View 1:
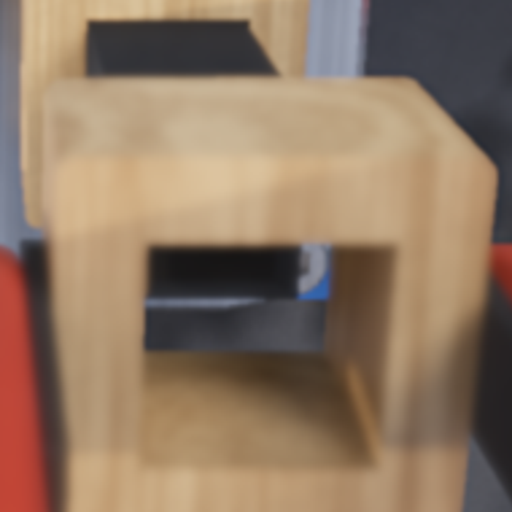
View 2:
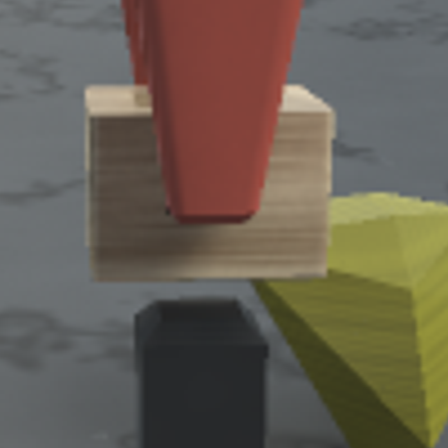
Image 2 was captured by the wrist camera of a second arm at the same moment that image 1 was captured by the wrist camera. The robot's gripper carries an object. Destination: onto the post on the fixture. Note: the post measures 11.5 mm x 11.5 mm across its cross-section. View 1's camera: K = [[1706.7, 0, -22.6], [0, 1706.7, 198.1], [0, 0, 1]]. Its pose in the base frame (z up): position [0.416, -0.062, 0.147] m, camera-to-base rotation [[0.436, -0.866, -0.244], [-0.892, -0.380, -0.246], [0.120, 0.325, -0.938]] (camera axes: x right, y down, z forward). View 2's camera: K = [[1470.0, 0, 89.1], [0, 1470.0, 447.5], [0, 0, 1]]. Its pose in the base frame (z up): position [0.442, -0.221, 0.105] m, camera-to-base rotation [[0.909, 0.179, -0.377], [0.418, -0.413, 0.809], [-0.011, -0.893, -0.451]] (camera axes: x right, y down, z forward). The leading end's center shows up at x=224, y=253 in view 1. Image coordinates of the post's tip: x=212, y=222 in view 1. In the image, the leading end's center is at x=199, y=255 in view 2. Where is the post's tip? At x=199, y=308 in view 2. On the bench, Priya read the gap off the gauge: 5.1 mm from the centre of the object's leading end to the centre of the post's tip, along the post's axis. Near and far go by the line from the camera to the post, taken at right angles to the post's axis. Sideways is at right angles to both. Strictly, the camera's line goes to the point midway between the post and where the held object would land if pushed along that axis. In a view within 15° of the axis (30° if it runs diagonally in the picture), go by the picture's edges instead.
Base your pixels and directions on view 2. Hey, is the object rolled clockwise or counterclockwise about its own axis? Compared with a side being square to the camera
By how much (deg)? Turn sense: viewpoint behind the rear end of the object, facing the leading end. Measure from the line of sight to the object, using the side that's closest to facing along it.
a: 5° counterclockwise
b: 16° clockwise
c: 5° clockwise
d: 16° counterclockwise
a
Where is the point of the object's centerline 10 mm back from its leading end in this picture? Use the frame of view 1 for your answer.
x=251, y=323
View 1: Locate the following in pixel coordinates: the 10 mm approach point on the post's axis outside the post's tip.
x=237, y=285
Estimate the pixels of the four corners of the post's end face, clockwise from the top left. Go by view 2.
x=156, y=299, x=235, y=297, x=244, y=318, x=161, y=319
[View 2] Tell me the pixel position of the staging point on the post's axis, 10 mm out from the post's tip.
x=200, y=202
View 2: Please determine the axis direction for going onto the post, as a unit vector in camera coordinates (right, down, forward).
[0.01, 0.94, 0.34]
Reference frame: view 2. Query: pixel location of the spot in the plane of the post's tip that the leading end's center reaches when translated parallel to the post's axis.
x=198, y=308
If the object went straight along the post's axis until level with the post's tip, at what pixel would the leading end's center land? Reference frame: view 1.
x=212, y=222
